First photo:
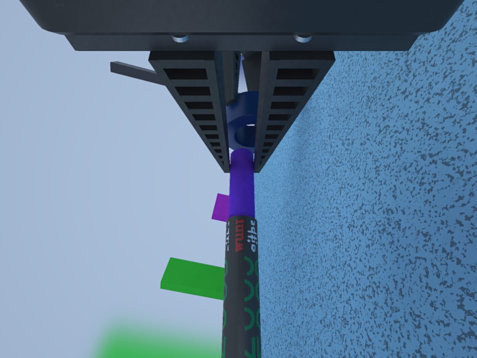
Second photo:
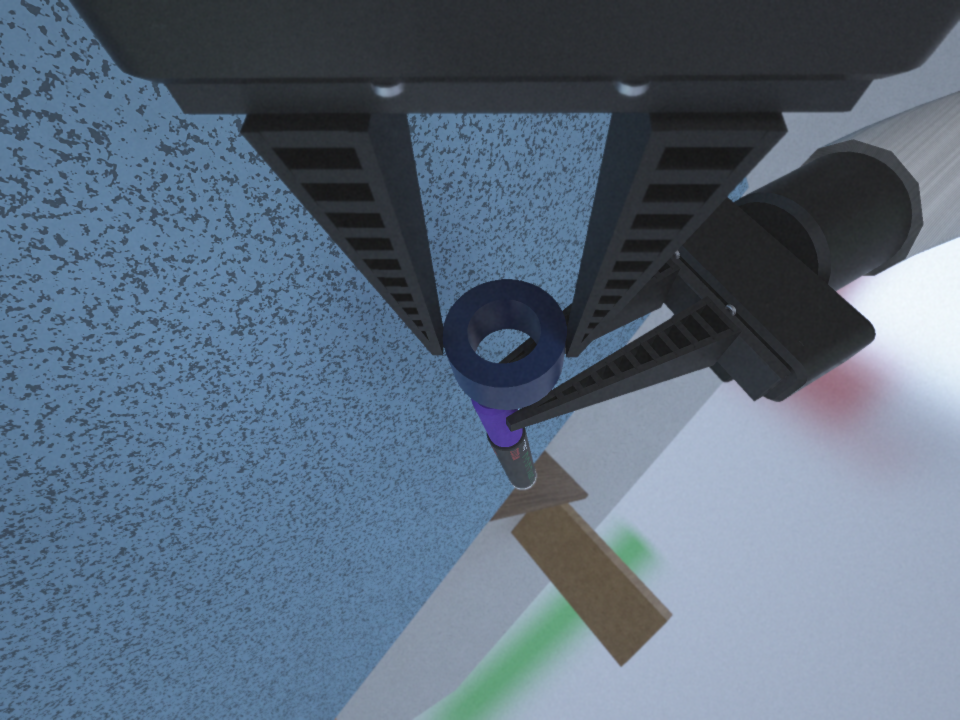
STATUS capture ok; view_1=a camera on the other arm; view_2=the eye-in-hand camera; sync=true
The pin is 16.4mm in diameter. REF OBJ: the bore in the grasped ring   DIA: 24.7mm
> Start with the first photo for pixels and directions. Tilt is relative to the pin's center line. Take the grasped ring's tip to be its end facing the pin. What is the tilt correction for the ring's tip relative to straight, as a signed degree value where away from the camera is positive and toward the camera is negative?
-3.2°
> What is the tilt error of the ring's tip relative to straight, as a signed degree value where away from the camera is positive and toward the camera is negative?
+3.2°
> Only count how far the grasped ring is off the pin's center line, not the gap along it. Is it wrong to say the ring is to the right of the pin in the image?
No
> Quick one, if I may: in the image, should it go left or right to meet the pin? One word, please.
left
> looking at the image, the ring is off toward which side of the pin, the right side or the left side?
the right side
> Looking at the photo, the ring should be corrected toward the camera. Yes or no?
No
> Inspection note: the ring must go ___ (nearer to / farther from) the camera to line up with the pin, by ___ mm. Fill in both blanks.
Farther from, 12 mm
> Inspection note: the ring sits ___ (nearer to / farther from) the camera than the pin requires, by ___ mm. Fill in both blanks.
Nearer to, 12 mm
